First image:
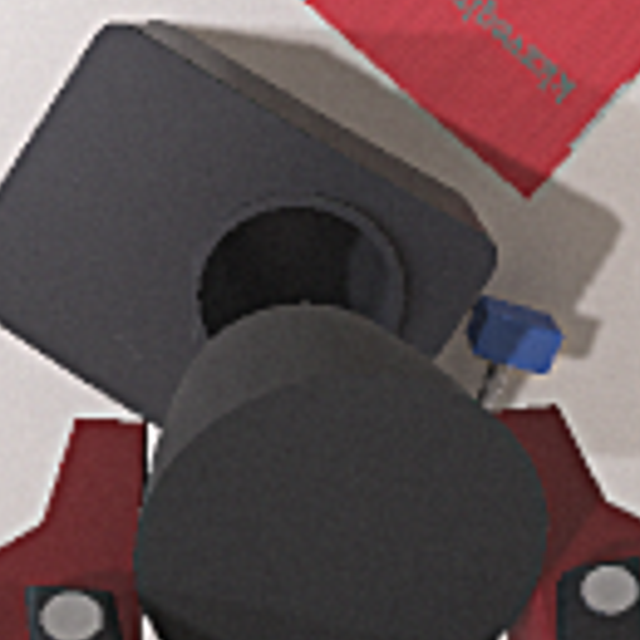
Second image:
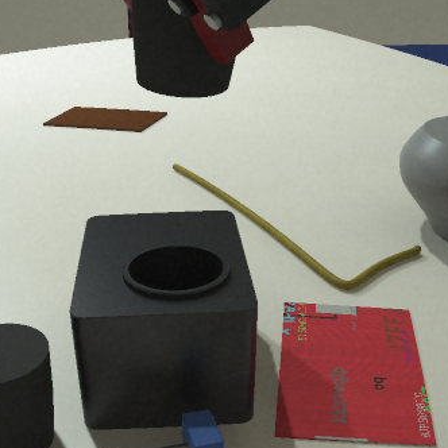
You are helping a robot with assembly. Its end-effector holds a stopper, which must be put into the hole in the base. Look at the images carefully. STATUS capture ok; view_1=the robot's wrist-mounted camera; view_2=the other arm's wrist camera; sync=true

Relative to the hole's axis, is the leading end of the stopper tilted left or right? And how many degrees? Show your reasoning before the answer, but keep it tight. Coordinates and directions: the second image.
Leading end at x=182, y=81
10 mm back along its center line: x=185, y=48
If it were straight, that would be at x=181, y=47
The difference has a component of 3.2 px right
At about 3.53 px/mm, that's 3.2 / 3.53 = 0.9 mm
Its back end leans asin(0.9 / 10) = 5° that way, so its leading end points left
Answer: left, 5°

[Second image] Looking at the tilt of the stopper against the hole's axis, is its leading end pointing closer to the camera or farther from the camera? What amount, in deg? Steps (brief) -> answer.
If it were straight, the stopper would be seen about 77° from end-on
It's seen about 70° from end-on
Its back end leans 77 - 70 = 7° closer to the camera, so its leading end points farther from the camera
Answer: farther, 7°

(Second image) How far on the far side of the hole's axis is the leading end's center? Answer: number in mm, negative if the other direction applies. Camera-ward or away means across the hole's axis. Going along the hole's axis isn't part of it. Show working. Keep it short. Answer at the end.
The second image: leading end at x=182, y=81, hole at x=175, y=266
The first image: leading end at x=299, y=417, hole at x=294, y=298
Let g be the gap along the axis, d the offset away from the second image's camera, and s the offset to the right in the second image
s ≈ 3.7 mm
In the second image it looks 53.8 mm out along the axis: 0.88 g + 0.47 d = 53.8
In the first image it looks 3.2 mm across the axis (right is positive): -0.92 d + 0.38 s = 3.2
Solving: g = 62.2 mm, d = -2.0 mm
Answer: -2.0
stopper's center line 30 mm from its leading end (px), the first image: x=337, y=532
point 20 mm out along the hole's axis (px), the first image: x=287, y=332
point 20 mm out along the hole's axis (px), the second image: x=174, y=210
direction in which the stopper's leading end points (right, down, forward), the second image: [-0.07, 0.78, 0.62]
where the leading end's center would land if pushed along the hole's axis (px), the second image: x=187, y=269
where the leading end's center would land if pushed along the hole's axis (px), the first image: x=318, y=286

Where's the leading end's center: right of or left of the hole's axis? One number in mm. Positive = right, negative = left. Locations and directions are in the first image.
3.7

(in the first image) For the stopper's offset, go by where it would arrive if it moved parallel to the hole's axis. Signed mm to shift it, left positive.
3.7 mm
